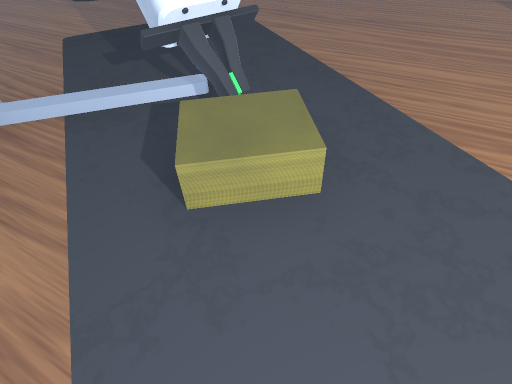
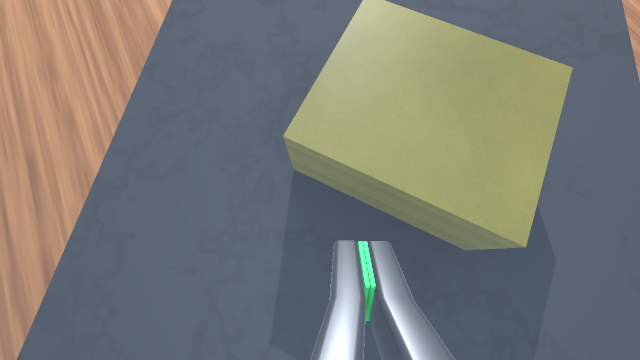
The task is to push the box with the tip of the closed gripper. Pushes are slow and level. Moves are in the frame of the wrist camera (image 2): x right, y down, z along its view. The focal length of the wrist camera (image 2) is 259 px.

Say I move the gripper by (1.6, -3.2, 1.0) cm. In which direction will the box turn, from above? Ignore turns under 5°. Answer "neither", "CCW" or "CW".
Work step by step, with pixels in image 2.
The push goes from (360, 258) to (395, 171).
In image 2, it goes mostly up.
The center of mass is at (416, 124). Projected to the push's height, it's at (419, 120).
The push's line passes through the center of mass.
Pushing up, through the center of mass, slides it with almost no turn.
Answer: neither
